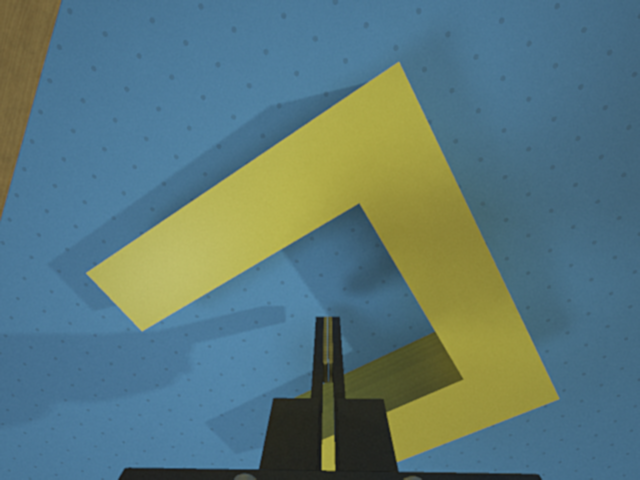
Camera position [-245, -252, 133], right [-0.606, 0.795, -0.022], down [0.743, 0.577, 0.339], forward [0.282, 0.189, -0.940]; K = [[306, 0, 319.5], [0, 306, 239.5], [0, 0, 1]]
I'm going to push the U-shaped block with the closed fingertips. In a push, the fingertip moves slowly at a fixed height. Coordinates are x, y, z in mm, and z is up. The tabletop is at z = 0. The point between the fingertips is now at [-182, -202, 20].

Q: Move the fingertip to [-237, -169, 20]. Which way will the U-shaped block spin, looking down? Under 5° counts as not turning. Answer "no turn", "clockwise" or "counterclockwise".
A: no turn

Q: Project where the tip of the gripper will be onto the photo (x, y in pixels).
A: [474, 278]

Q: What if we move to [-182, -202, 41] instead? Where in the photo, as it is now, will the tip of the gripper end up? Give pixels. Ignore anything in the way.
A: [327, 359]

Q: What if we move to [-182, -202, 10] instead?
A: [327, 312]
